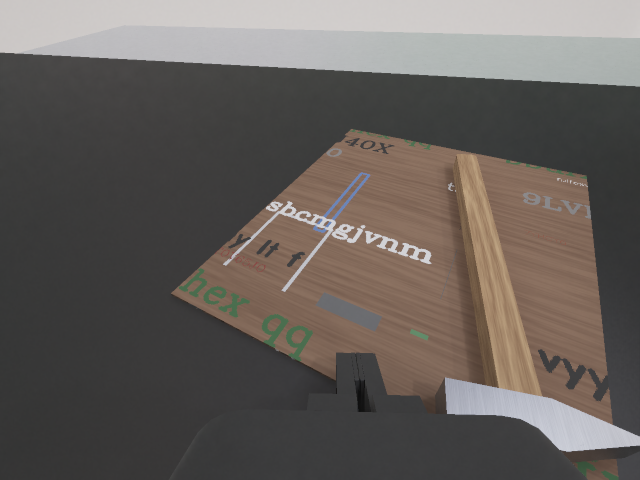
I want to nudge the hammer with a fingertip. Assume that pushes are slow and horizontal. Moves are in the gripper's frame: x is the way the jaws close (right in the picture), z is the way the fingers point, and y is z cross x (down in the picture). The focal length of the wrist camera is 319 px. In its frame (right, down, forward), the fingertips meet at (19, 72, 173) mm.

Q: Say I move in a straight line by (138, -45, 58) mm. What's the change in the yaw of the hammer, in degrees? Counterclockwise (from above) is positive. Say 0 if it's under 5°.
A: -25

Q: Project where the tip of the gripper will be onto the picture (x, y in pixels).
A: (549, 272)

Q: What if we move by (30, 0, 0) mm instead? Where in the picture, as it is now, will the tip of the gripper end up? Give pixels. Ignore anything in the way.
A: (410, 374)

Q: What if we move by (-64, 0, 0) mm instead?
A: (237, 370)

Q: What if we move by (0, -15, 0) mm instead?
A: (355, 346)

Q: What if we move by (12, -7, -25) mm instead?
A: (385, 385)

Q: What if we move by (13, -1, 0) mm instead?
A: (378, 372)
